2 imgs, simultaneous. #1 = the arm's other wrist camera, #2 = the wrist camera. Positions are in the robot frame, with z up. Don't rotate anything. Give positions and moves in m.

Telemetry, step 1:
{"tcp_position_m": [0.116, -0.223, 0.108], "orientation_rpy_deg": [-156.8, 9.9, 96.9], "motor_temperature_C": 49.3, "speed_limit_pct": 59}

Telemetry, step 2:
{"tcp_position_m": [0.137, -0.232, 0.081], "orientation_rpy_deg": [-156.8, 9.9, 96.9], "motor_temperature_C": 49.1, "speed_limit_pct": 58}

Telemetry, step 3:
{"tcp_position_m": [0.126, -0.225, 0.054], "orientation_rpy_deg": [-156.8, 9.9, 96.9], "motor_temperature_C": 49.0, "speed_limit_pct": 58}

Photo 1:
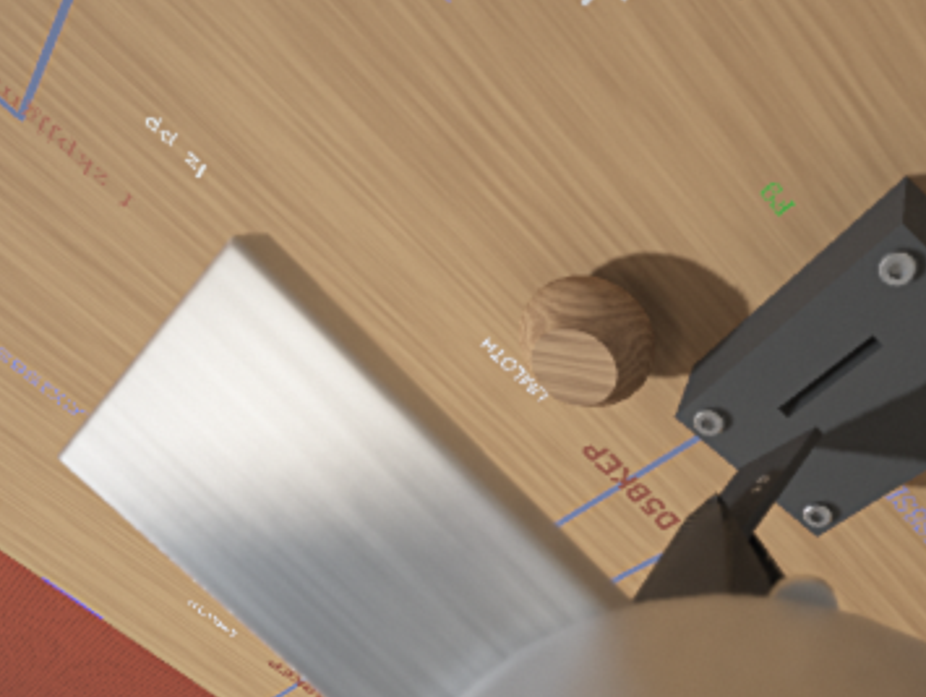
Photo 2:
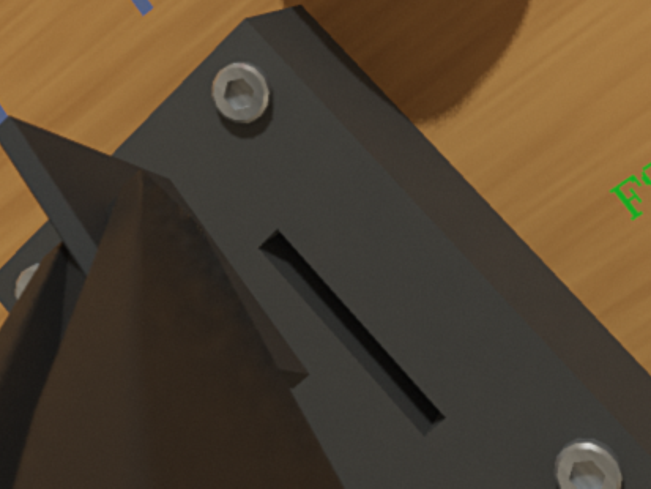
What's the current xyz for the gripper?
[0.126, -0.225, 0.054]
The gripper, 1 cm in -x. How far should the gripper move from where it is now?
[-0.010, 0.000, 0.000]
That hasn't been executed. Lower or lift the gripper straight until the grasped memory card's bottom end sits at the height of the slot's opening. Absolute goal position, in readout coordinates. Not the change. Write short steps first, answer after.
Now at [0.126, -0.225, 0.054]
Move by [0.000, 0.000, -0.014]
x: 0.126 + 0.000 = 0.126
y: -0.225 + 0.000 = -0.225
z: 0.054 - 0.014 = 0.040
=> [0.126, -0.225, 0.040]
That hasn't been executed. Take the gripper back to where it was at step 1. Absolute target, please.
[0.116, -0.223, 0.108]
